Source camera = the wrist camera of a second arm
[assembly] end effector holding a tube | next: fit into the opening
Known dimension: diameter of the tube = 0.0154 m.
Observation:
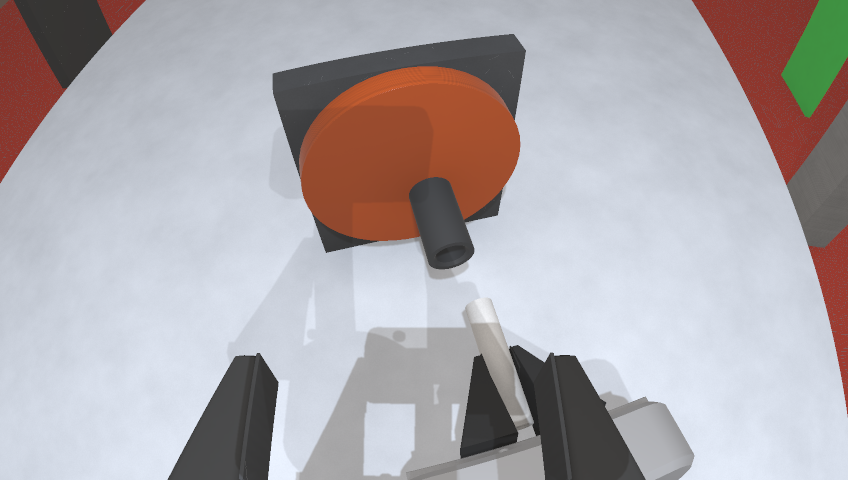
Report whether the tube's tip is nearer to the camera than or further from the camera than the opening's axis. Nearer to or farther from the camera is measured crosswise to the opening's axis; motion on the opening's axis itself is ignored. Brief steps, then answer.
Leading end at (478, 304), opening at (451, 256)
Gap along the axis ≈ 25.1 mm
Pushed straight in, it lands at (465, 266)
Its miss has a component of 14.3 px further from the camera
Scale that way ≈ 0.85 px/mm
Offset = 14.3 / 0.85 = 16.8 mm
Final answer: Further
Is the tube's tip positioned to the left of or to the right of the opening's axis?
Right
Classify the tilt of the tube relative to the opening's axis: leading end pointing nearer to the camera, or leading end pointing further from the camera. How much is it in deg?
0 degrees
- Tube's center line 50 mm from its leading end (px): (506, 388)
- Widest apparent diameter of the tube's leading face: 28 px
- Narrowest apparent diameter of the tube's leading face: 11 px
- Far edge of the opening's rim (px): (454, 263)
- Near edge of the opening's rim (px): (448, 248)
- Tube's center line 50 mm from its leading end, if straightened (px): (506, 387)
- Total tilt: 0 degrees
